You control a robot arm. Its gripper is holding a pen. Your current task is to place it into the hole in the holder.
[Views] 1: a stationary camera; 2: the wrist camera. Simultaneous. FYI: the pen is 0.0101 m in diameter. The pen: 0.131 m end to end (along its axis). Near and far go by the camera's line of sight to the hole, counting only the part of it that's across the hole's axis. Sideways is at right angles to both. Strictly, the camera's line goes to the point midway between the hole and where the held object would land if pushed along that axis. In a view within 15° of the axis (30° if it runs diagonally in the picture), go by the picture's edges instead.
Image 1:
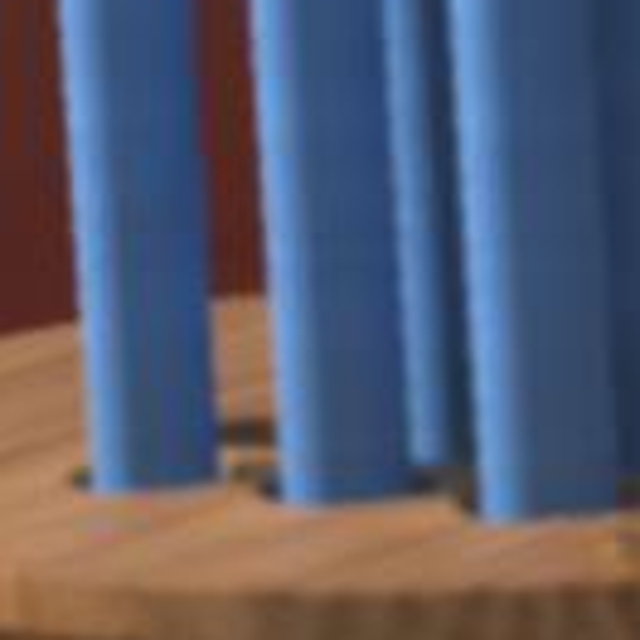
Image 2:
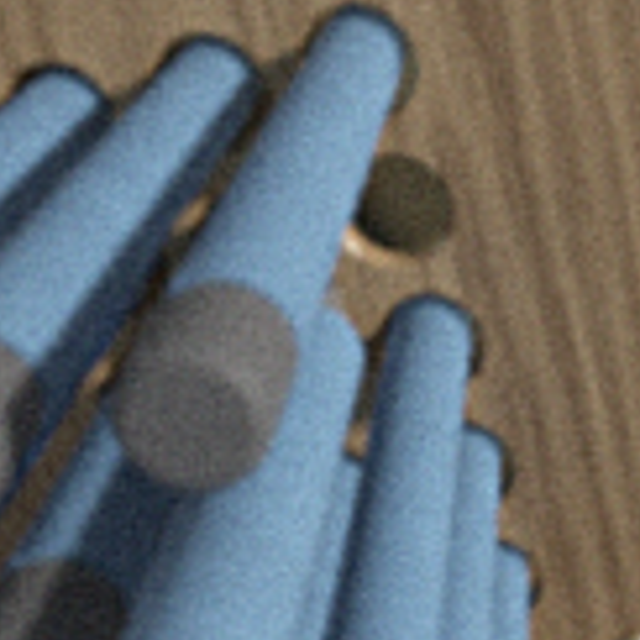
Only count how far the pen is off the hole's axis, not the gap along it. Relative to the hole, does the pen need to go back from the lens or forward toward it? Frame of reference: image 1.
Back from the lens, 4.4 mm.
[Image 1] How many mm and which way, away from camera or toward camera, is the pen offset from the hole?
4.4 mm toward the camera.
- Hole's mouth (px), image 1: (282, 430)
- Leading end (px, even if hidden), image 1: (266, 40)
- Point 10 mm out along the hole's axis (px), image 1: (274, 307)
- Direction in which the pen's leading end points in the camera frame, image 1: [0.07, 0.99, 0.08]
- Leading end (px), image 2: (331, 281)
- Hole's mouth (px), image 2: (393, 211)
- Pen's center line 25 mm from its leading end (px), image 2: (299, 375)
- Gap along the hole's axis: 32.1 mm
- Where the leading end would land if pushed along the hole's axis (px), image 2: (361, 191)
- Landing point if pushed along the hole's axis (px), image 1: (292, 440)
